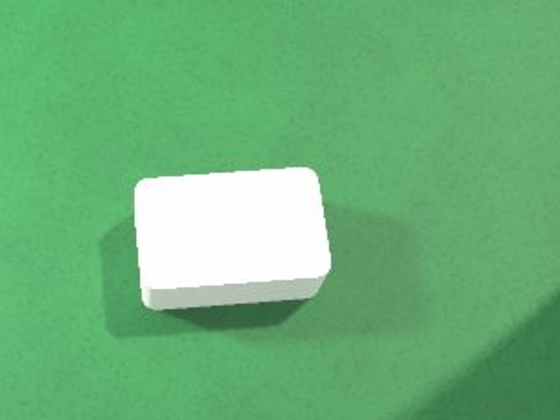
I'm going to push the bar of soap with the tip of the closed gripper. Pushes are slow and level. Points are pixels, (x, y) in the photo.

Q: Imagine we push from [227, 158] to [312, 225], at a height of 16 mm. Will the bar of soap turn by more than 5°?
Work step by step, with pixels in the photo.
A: In the photo, it goes mostly right.
The center of mass is at [228, 239].
The push's line passes above the center of mass.
Pushing right, above the center of mass, turns it clockwise.
Answer: Yes.
